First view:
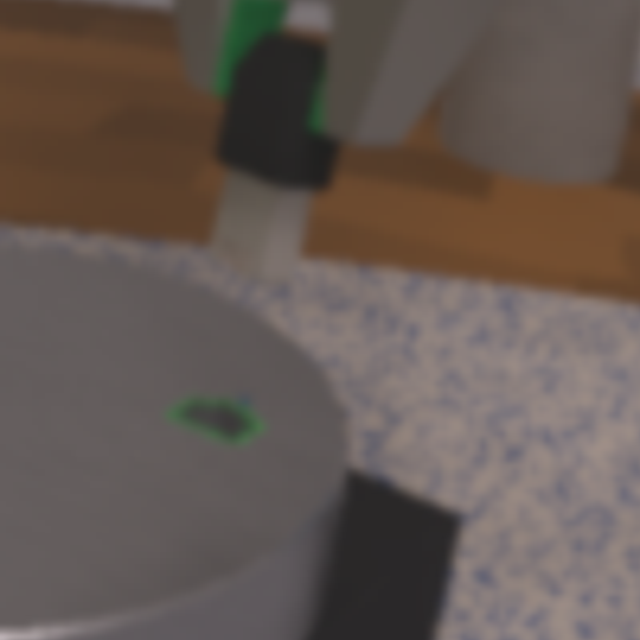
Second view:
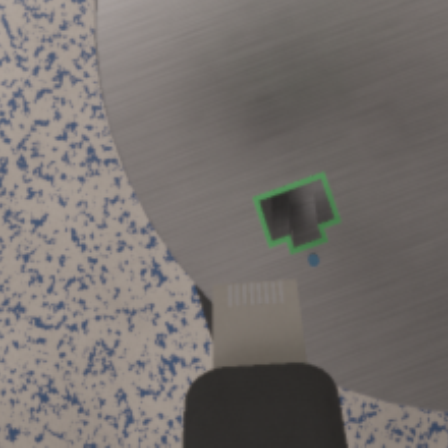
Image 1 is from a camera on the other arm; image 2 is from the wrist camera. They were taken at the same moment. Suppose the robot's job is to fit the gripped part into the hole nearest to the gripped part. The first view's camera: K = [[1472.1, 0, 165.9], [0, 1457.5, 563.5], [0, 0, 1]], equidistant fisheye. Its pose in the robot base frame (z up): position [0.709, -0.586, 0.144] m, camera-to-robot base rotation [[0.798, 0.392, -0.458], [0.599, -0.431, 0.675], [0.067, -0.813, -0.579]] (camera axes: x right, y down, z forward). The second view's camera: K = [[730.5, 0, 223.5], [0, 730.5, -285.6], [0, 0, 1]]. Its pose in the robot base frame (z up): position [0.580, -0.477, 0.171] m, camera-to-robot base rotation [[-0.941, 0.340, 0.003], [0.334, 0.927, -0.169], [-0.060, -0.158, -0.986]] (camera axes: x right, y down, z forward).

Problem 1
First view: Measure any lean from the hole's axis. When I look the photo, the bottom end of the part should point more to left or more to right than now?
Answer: right
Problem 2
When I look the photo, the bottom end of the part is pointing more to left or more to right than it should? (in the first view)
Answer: left
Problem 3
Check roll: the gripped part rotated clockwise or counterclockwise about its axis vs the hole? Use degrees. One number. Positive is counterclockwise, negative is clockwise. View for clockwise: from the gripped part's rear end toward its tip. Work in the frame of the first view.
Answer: -16
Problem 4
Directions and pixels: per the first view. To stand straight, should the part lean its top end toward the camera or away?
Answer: toward
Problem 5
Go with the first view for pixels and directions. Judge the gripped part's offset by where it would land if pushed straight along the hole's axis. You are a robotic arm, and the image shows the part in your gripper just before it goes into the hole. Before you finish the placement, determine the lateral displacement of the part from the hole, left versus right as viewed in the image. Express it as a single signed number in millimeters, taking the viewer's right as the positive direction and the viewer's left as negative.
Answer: +3.0 mm
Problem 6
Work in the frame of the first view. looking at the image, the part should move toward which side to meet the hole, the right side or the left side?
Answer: the left side
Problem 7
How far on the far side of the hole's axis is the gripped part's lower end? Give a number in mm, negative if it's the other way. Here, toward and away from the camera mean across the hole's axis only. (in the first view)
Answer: -6.2
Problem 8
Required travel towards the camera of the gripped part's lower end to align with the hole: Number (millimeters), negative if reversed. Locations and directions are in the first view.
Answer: -6.2
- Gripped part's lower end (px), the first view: (249, 271)
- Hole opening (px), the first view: (215, 420)
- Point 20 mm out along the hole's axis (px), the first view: (225, 309)
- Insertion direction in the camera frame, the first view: [-0.07, 0.81, 0.58]
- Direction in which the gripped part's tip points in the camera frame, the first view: [-0.19, 0.88, 0.43]
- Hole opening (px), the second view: (296, 209)
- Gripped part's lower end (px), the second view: (256, 303)
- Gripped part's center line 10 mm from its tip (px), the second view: (259, 369)
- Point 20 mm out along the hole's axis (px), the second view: (301, 276)
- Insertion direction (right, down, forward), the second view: [0.06, 0.16, 0.99]
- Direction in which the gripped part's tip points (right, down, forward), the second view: [-0.01, -0.03, 1.00]
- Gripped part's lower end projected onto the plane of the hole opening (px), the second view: (258, 199)
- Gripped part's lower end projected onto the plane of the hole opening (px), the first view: (232, 441)
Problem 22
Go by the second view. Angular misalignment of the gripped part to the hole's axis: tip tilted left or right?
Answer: Left
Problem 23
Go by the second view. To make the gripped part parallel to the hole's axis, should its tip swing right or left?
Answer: Right
